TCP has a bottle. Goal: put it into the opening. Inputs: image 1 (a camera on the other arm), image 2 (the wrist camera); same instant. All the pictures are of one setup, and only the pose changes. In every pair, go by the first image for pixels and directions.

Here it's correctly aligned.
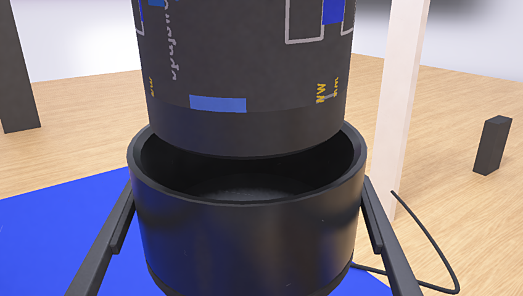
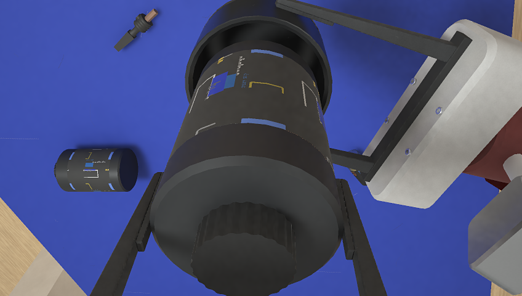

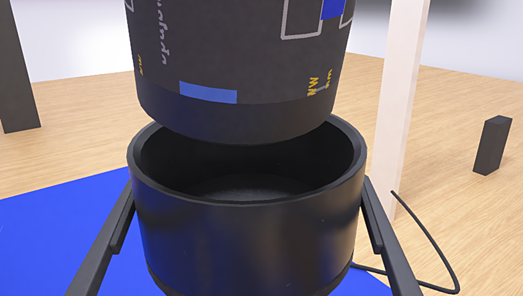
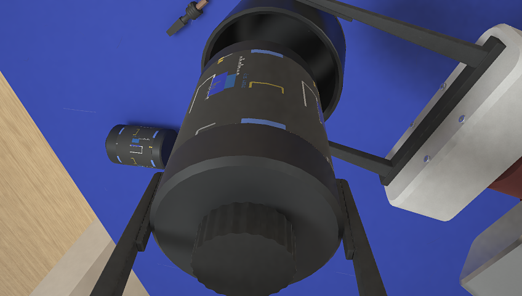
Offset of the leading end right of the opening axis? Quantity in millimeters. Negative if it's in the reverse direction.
-3.1

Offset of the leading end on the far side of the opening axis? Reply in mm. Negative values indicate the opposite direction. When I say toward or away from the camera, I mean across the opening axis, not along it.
2.4
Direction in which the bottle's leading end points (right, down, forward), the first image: [-0.08, 0.80, 0.59]
